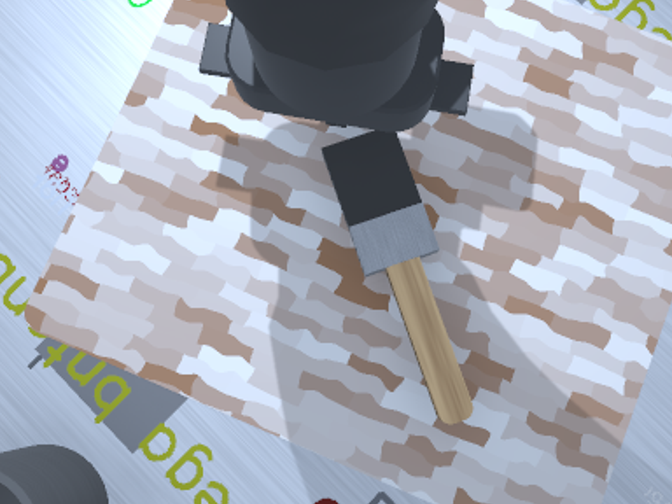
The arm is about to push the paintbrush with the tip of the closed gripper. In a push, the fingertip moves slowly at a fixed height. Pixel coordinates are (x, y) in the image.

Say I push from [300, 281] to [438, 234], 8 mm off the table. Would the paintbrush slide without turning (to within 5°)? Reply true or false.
false
